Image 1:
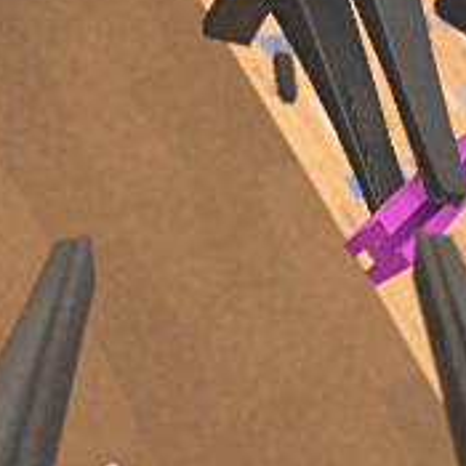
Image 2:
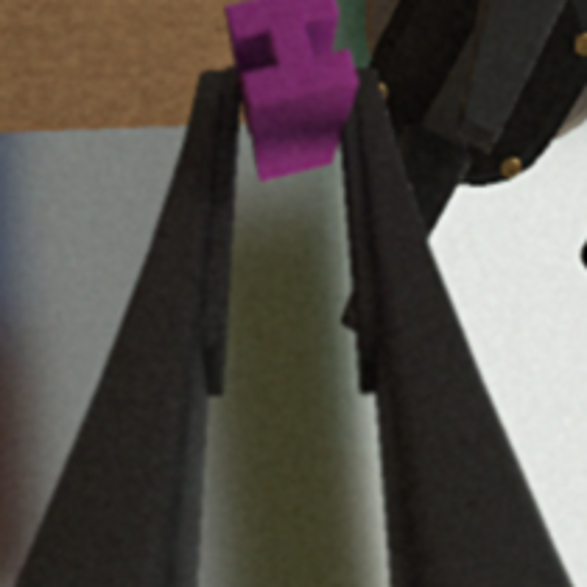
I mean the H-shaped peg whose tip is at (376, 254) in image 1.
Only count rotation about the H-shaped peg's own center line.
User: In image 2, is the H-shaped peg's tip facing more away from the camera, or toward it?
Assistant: away
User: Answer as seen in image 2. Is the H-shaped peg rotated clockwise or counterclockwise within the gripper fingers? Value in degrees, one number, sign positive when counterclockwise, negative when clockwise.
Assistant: +13.4
